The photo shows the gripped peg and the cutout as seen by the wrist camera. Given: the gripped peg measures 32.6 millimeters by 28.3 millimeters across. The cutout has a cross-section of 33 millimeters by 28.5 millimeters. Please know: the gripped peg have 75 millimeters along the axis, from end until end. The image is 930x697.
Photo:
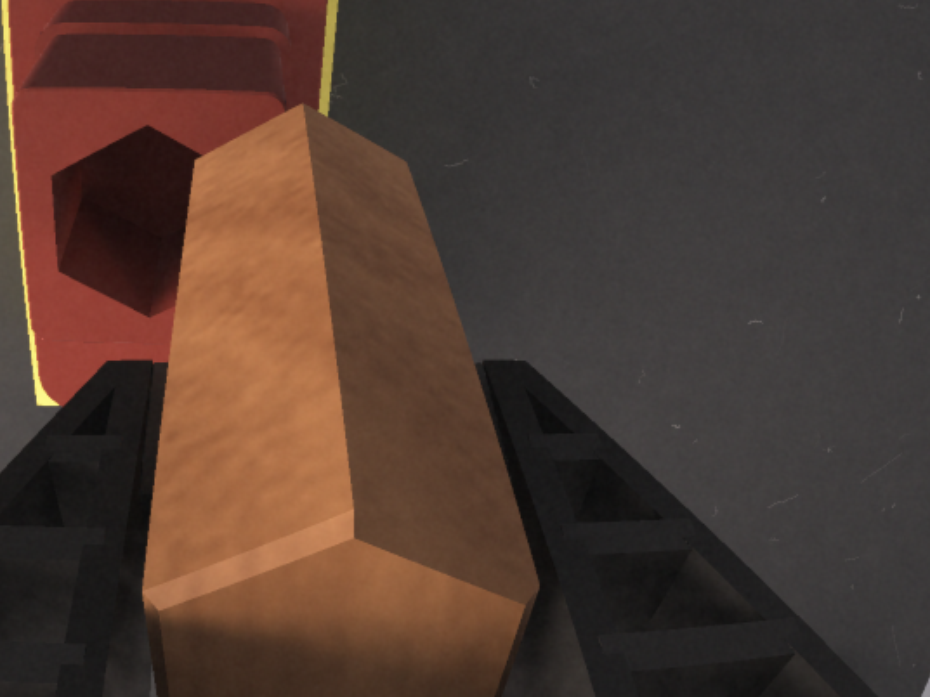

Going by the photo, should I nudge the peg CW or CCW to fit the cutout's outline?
Nudge it 3° CW.
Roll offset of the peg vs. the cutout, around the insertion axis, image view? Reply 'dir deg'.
ccw 3
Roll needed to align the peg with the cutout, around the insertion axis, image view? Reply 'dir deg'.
cw 3
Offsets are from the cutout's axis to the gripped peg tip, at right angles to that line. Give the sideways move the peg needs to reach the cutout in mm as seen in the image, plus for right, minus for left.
-21.6 mm
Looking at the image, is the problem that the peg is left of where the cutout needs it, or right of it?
It's right of it.
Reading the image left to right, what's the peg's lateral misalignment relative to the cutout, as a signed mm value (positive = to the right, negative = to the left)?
+21.6 mm
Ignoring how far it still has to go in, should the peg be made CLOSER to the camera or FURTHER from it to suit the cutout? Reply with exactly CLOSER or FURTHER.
FURTHER
